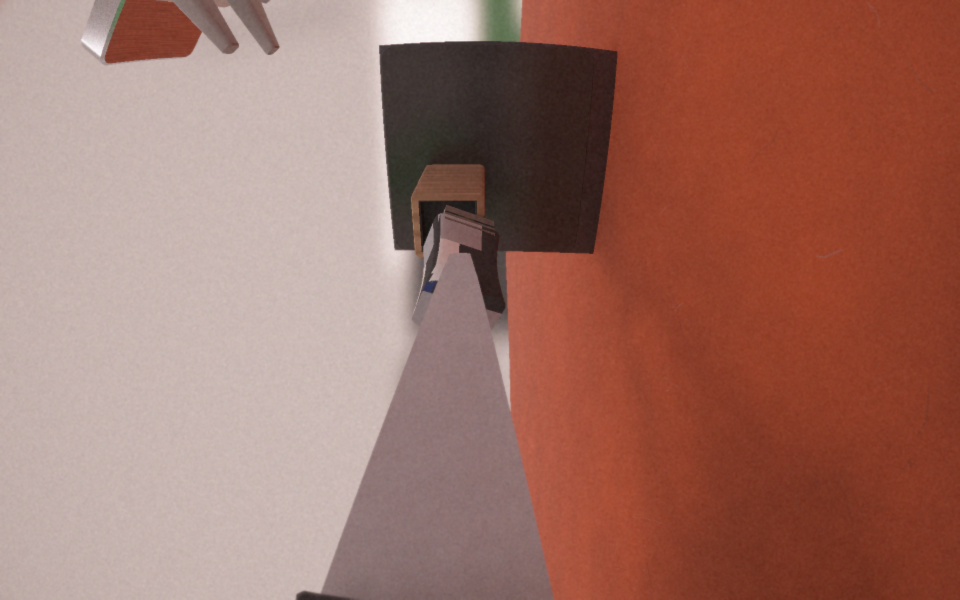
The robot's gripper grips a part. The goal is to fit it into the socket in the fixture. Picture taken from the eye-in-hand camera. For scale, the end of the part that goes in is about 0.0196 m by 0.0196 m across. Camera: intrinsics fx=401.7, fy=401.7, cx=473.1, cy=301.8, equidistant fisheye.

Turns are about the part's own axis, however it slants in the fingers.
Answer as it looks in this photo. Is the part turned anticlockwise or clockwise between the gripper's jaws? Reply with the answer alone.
Clockwise
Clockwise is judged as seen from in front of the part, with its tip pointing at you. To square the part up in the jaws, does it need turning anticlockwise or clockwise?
Clockwise
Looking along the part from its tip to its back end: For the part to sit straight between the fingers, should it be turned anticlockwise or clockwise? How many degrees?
Clockwise, 22°
